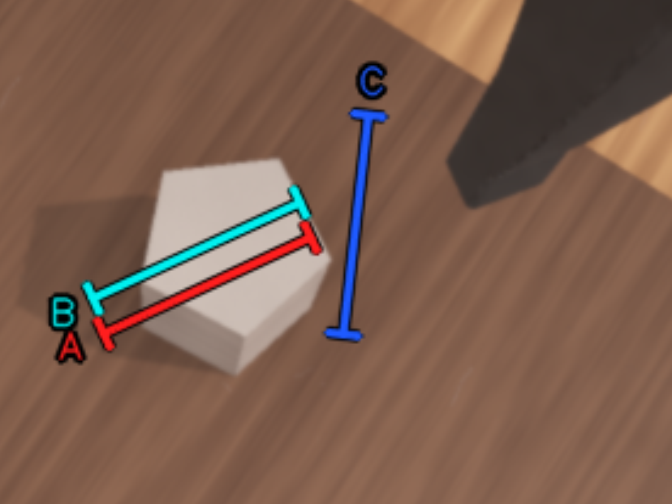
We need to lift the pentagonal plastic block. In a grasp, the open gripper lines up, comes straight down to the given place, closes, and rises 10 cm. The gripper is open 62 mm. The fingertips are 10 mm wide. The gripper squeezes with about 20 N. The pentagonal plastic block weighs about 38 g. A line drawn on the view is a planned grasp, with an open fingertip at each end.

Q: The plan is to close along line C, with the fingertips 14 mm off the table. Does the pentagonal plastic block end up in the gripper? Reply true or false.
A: false
